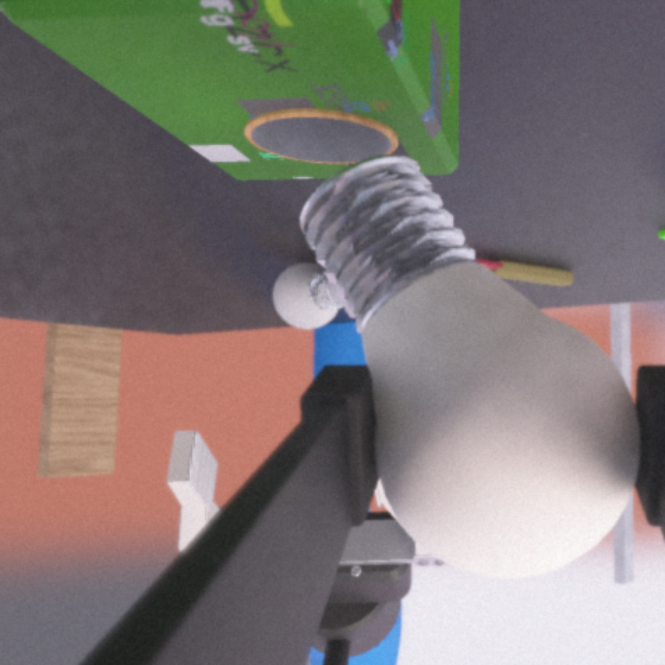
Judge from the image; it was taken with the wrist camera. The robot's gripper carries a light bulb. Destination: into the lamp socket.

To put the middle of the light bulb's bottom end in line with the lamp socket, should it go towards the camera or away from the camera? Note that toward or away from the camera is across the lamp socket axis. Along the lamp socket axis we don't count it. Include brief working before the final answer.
Leading end at (359, 196), lamp socket at (322, 141)
Gap along the axis ≈ 13.3 mm
Pushed straight in, it lands at (360, 129)
Its miss has a component of 15.1 px towards the camera
Scale that way ≈ 1.68 px/mm
Offset = 15.1 / 1.68 = 9.0 mm
Final answer: Away
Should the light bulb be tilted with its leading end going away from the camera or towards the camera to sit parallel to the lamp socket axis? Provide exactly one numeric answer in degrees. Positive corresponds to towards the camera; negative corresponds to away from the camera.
19
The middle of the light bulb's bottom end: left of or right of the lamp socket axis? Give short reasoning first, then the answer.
Leading end at (359, 196), lamp socket at (322, 141)
Gap along the axis ≈ 13.3 mm
Pushed straight in, it lands at (360, 129)
Its miss has a component of 38.0 px right
Scale that way ≈ 5.2 px/mm
Offset = 38.0 / 5.2 = 7.3 mm
Final answer: Right
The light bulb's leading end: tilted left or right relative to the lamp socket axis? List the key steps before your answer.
Leading end at (359, 196)
50 mm back along its center line: (494, 418)
If it were straight, that would be at (353, 463)
The difference has a component of 132.1 px right
At about 5.62 px/mm, that's 132.1 / 5.62 = 23.5 mm
Its tail end leans asin(23.5 / 50) = 28° that way, so its leading end points left
Final answer: Left
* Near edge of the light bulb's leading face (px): (352, 163)
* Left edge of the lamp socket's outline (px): (251, 136)
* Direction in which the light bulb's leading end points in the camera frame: [-0.52, -0.81, 0.28]
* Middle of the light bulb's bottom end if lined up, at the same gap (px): (320, 206)
